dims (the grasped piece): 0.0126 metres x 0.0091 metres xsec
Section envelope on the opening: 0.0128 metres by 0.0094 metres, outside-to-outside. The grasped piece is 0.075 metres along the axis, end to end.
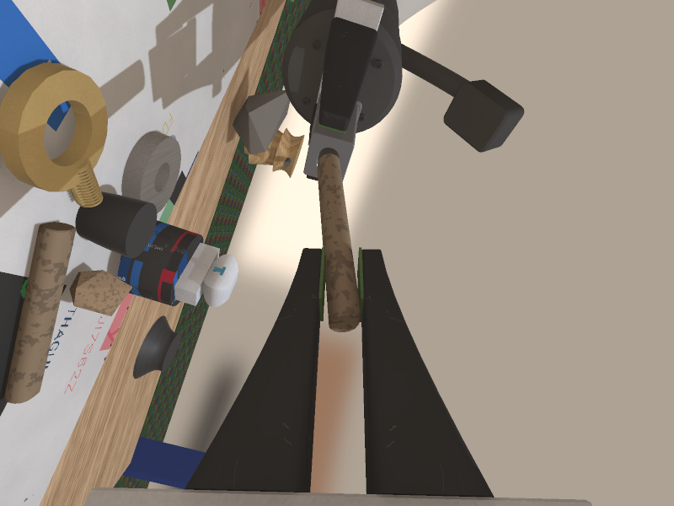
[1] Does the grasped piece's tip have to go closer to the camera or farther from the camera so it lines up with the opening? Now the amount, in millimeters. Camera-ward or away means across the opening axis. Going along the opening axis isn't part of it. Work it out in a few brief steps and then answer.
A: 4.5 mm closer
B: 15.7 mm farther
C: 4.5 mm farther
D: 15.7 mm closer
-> Tip at (328, 165), opening at (327, 160)
Gap along the axis ≈ 10.0 mm
Pushed straight in, it lands at (330, 152)
Its miss has a component of 8.4 px closer to the camera
Scale that way ≈ 1.88 px/mm
Offset = 8.4 / 1.88 = 4.5 mm
Answer: C
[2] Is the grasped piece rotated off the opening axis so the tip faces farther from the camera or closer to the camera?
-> Closer
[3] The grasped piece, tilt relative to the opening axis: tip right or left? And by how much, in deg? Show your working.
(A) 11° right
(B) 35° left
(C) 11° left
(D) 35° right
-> Tip at (328, 165)
50 mm back along its center line: (337, 256)
If it were straight, that would be at (311, 250)
The difference has a component of 27.4 px right
At about 2.91 px/mm, that's 27.4 / 2.91 = 9.4 mm
Its rear end leans asin(9.4 / 50) = 11° that way, so its tip points left
Answer: C
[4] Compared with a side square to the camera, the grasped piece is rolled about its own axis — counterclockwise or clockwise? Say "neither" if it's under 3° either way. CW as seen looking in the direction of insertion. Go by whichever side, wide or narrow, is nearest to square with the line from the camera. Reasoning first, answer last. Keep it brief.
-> Across its tip, its midline runs from (319, 163) to (337, 166)
Square to the camera, that would run from (318, 166) to (337, 164)
So it's rolled about 16° clockwise
Answer: Clockwise
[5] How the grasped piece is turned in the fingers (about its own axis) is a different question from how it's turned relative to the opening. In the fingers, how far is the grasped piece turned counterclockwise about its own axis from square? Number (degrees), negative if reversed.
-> -12
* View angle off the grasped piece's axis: 38°
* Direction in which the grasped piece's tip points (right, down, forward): [-0.08, -0.79, 0.61]
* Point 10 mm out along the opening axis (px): (325, 172)
